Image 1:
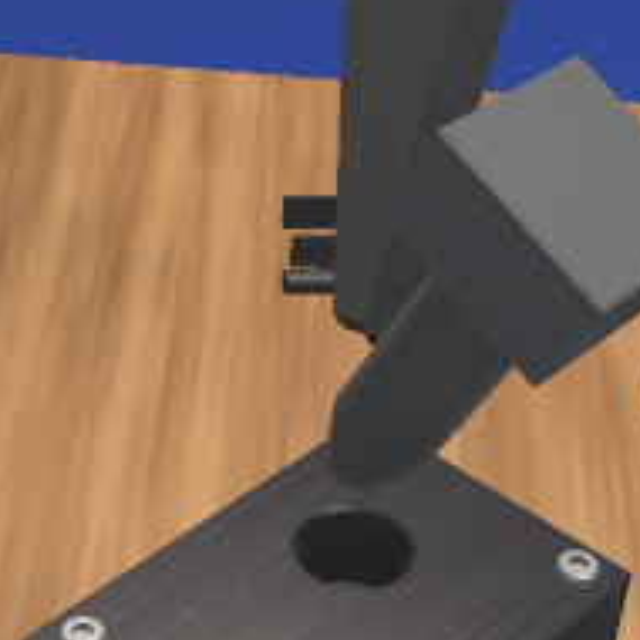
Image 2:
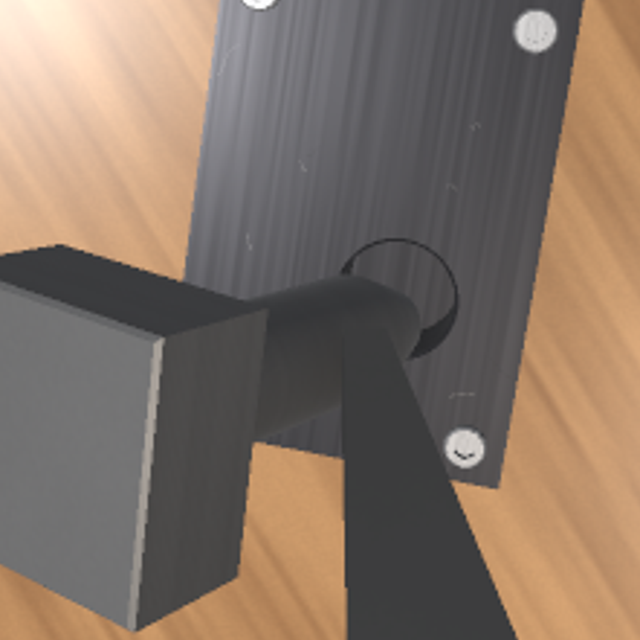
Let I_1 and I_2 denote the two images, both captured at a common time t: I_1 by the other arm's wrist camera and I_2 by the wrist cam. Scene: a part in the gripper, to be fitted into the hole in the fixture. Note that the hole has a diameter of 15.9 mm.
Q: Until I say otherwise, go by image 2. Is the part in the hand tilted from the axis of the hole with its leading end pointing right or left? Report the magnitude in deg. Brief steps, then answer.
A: Leading end at (390, 322)
50 mm back along its center line: (114, 415)
If it were straight, that would be at (333, 460)
The difference has a component of 231.2 px left
At about 10.77 px/mm, that's 231.2 / 10.77 = 21.5 mm
Its tail end leans asin(21.5 / 50) = 25° that way, so its leading end points right
So: right, 25 degrees
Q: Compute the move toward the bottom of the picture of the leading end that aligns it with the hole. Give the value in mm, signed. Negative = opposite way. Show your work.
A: Leading end at (390, 322), hole at (396, 299)
Gap along the axis ≈ 15.4 mm
Pushed straight in, it lands at (401, 295)
Its miss has a component of 4.6 px toward the top of the picture
Scale that way ≈ 7.2 px/mm
Offset = 4.6 / 7.2 = 0.6 mm
So: 0.6
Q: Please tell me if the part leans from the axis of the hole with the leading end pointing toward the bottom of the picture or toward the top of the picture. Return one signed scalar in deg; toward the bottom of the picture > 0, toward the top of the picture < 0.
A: 2
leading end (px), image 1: (355, 461)
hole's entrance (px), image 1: (353, 547)
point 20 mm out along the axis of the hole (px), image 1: (366, 433)
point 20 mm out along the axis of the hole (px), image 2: (380, 336)
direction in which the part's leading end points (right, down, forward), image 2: [0.56, -0.09, 0.82]
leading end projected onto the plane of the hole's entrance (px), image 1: (346, 547)
